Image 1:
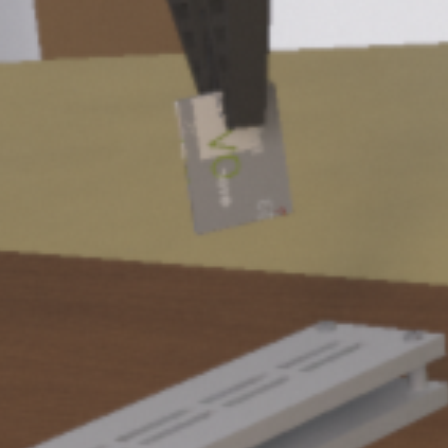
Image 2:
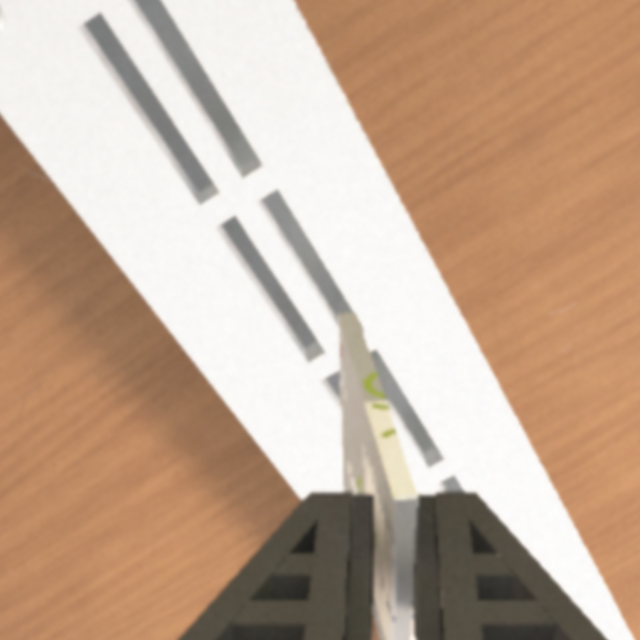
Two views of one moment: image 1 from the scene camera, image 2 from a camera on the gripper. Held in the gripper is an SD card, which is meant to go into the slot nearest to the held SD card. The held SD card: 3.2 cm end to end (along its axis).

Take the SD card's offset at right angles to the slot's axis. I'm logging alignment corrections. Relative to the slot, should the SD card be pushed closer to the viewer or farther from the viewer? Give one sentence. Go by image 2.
It should be pushed farther from the viewer.
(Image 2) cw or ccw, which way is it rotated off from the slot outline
cw
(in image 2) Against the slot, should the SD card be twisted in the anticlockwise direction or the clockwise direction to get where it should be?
anticlockwise
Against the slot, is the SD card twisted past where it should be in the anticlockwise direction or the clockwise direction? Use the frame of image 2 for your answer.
clockwise
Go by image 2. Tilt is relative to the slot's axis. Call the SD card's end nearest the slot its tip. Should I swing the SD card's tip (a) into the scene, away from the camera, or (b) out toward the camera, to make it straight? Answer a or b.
a
